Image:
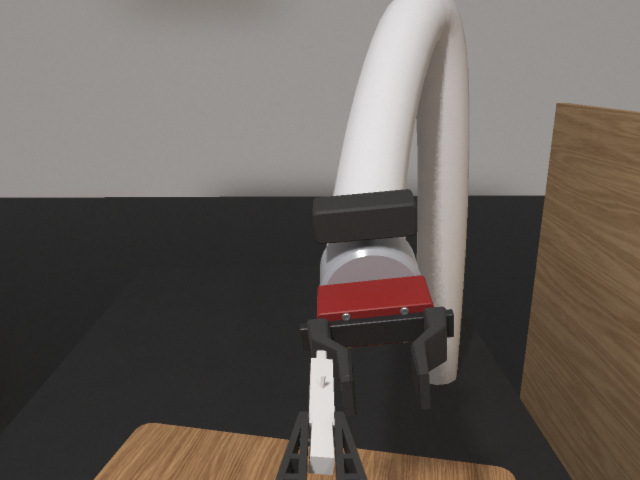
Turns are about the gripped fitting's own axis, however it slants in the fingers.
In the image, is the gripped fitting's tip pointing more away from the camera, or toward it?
away
